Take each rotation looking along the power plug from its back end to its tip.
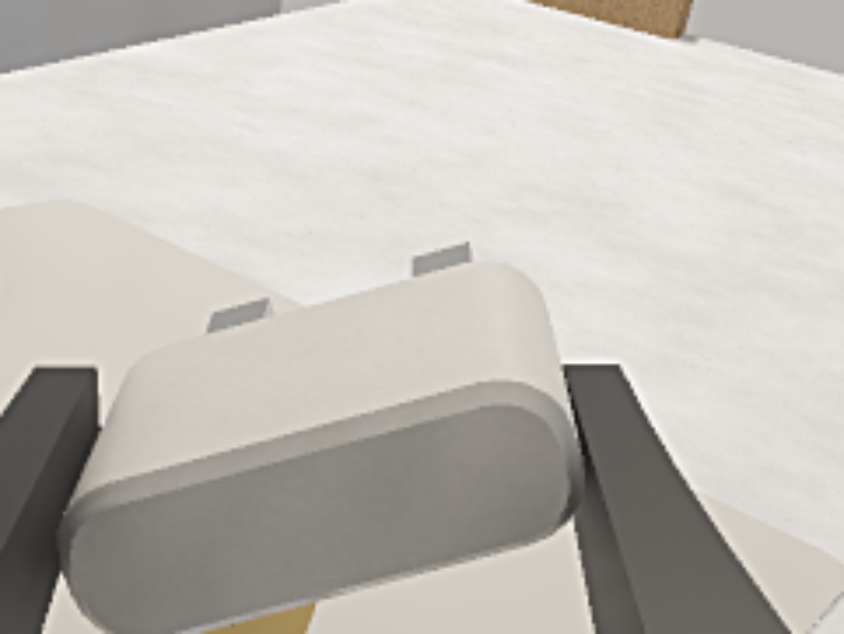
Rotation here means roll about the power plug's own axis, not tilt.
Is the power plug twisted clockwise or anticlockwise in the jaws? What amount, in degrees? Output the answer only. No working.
17 degrees anticlockwise
